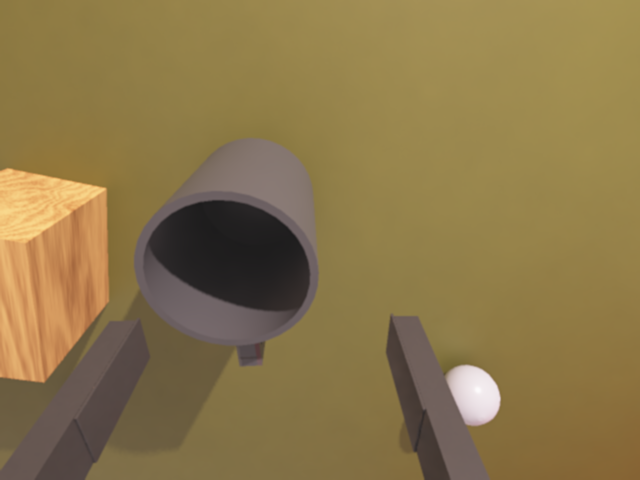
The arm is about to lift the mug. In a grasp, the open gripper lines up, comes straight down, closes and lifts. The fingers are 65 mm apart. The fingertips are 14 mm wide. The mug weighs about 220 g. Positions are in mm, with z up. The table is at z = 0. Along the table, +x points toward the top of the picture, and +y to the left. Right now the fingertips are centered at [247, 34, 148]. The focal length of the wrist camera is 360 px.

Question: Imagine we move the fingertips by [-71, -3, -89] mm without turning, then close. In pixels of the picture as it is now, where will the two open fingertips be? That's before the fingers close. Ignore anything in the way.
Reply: [238, 325] and [350, 323]

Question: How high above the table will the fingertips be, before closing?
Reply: 58 mm

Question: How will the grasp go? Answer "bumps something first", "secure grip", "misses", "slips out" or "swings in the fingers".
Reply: secure grip

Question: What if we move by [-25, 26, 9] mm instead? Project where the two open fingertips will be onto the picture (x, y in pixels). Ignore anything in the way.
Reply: [56, 434] and [296, 427]

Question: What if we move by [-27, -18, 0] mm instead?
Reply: [226, 404] and [438, 398]
